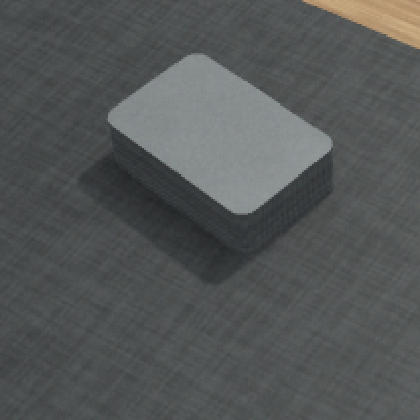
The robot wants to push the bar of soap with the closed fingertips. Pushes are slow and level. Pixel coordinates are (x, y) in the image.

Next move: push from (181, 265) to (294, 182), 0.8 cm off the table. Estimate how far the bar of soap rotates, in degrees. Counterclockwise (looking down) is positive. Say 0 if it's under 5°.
49
